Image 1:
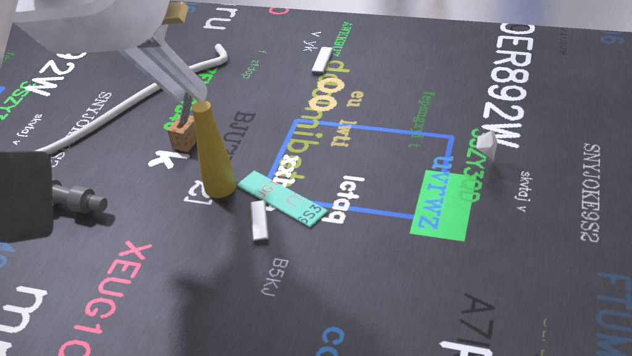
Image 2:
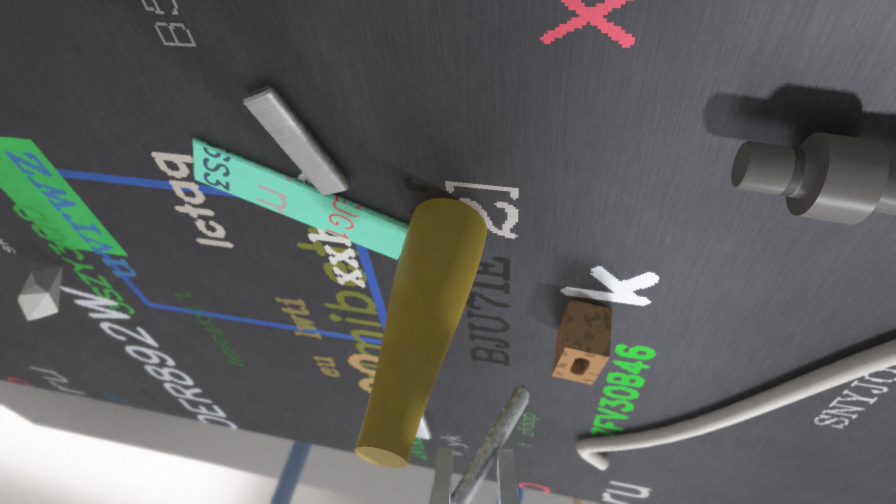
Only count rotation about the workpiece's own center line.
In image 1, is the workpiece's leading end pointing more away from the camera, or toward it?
away
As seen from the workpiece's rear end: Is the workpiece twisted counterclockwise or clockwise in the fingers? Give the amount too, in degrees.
counterclockwise, 2°
